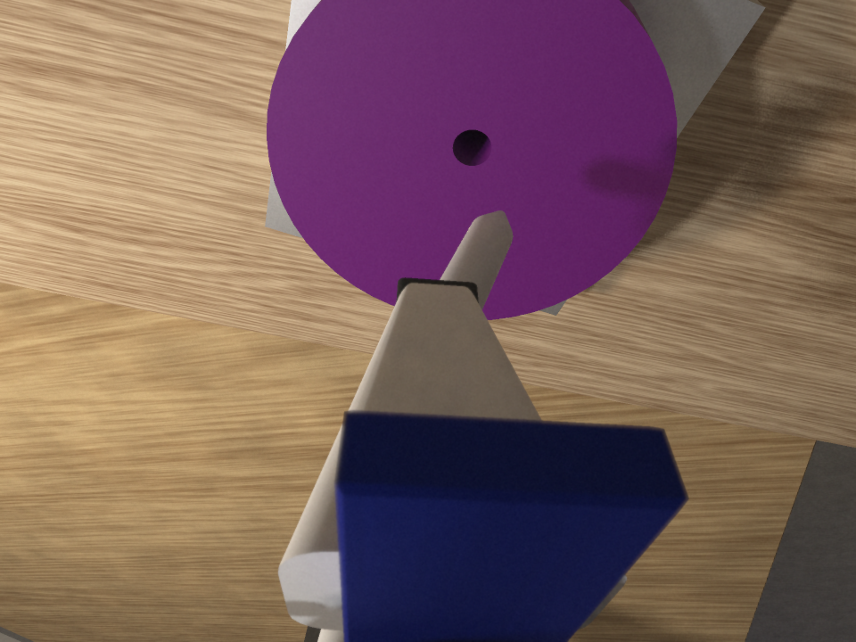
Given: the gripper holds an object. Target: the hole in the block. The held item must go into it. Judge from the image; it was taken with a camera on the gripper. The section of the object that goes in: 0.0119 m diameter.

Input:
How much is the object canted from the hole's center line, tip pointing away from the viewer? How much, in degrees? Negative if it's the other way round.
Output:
4

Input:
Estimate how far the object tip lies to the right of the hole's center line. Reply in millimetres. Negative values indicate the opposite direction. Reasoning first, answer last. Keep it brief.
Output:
Tip at [500, 215], hole at [472, 148]
Gap along the axis ≈ 37.2 mm
Pushed straight in, it lands at [501, 151]
Its miss has a component of 29.9 px to the right
Scale that way ≈ 3.03 px/mm
Offset = 29.9 / 3.03 = 9.9 mm
Answer: 9.9

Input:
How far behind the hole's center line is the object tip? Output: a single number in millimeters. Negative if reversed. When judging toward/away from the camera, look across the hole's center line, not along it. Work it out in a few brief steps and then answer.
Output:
Tip at [500, 215], hole at [472, 148]
Gap along the axis ≈ 37.2 mm
Pushed straight in, it lands at [501, 151]
Its miss has a component of 2.8 px away from the viewer
Scale that way ≈ 2.81 px/mm
Offset = 2.8 / 2.81 = 1.0 mm
Answer: 1.0

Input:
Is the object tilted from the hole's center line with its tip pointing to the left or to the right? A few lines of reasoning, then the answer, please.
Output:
Tip at [500, 215]
30 mm back along its center line: [471, 273]
If it were straight, that would be at [499, 284]
The difference has a component of 28.6 px to the left
At about 4.1 px/mm, that's 28.6 / 4.1 = 7.0 mm
Its back end leans asin(7.0 / 30) = 13° that way, so its tip points to the right
Answer: Right

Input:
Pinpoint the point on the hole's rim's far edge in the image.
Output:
[471, 165]

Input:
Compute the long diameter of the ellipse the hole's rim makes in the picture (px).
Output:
39 px

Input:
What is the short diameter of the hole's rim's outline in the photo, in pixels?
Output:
36 px

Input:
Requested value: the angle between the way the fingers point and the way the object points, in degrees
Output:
20°

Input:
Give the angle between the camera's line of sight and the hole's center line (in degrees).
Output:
27°

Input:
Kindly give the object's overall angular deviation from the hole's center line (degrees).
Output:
14°
